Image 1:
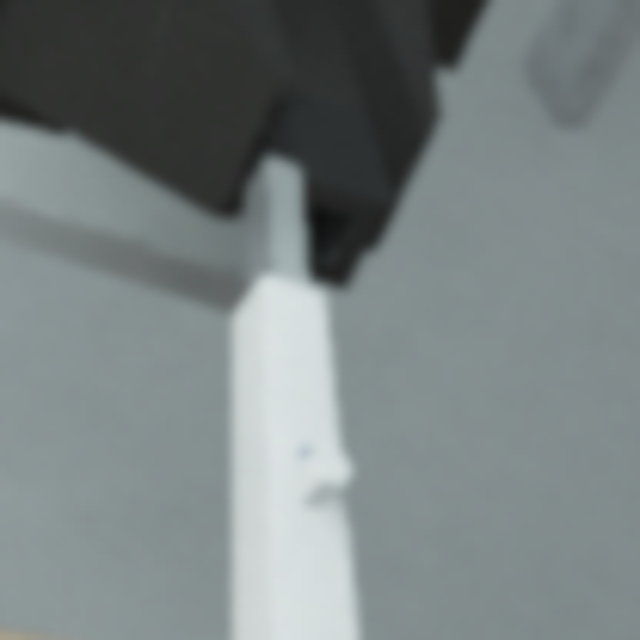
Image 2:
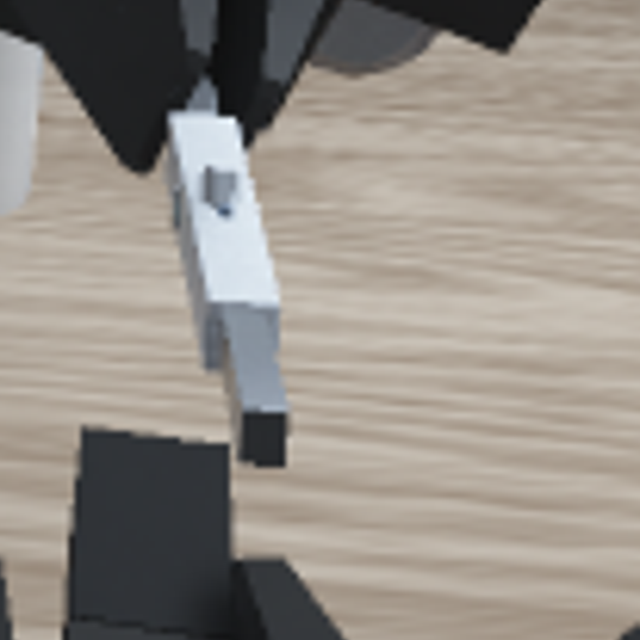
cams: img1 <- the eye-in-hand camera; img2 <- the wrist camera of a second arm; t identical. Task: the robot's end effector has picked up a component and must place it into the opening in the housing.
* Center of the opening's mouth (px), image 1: (323,234)
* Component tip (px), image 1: (272,176)
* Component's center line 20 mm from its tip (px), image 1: (281,372)
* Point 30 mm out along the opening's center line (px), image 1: (383,477)
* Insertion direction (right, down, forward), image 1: [0.01, -0.54, 0.84]
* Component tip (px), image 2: (264,438)
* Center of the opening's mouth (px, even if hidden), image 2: (146,490)
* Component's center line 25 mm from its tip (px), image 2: (227,272)
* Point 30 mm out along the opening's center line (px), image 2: (148,210)
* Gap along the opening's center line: 1.1 mm
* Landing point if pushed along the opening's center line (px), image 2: (265,451)
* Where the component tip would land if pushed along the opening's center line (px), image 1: (271,169)

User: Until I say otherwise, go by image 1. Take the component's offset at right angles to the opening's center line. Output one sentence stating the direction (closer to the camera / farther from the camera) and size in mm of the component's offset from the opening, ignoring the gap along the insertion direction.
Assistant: The component is 7.1 mm closer to the camera.

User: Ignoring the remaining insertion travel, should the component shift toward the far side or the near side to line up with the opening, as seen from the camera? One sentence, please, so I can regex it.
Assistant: It should shift toward the far side.

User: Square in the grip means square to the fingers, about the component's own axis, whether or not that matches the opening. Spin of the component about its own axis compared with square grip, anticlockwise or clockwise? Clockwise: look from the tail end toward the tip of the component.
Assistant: Clockwise

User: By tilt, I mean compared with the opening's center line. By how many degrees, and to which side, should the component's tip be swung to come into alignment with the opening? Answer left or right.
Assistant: 7 degrees, left

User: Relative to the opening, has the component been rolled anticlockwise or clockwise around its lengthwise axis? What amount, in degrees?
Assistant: 3° clockwise

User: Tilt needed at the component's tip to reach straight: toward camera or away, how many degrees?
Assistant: Away, 12°
